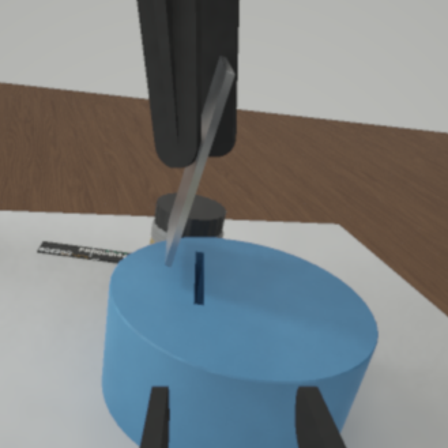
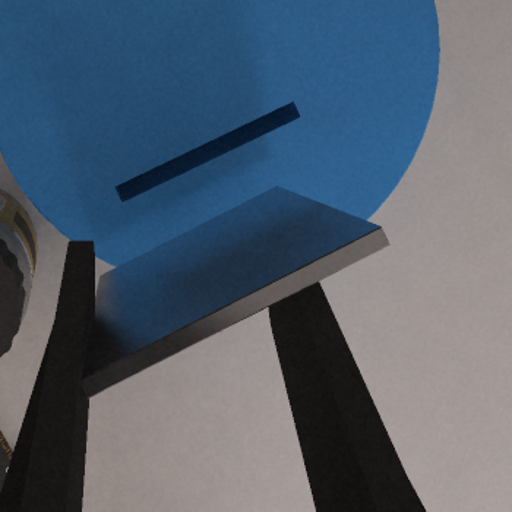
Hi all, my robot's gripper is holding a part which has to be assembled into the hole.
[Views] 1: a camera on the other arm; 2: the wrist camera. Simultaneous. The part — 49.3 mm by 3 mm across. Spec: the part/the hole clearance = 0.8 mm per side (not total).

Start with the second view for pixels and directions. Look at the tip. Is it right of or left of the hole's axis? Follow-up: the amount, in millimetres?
5.3 mm left

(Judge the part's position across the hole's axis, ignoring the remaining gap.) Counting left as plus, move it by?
-5.3 mm

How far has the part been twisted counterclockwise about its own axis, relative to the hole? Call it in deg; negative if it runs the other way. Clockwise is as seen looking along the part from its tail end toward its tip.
1

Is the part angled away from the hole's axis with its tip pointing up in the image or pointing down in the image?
down

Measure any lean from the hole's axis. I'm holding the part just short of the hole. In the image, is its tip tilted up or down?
Down

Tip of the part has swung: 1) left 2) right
2

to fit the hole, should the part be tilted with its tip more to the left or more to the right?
left

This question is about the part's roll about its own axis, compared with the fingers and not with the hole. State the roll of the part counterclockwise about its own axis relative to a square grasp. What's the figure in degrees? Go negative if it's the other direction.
27

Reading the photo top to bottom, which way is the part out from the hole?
Toward the bottom
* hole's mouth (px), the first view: (199, 276)
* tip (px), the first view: (169, 242)
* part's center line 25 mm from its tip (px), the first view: (185, 193)
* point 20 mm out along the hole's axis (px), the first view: (206, 235)
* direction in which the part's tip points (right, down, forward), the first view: [-0.31, 0.82, 0.49]
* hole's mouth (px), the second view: (207, 151)
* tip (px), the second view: (191, 236)
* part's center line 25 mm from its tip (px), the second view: (200, 252)
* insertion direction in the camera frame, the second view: [-0.07, -0.12, 0.99]
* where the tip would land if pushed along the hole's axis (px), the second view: (186, 227)
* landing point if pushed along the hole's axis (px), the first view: (167, 258)
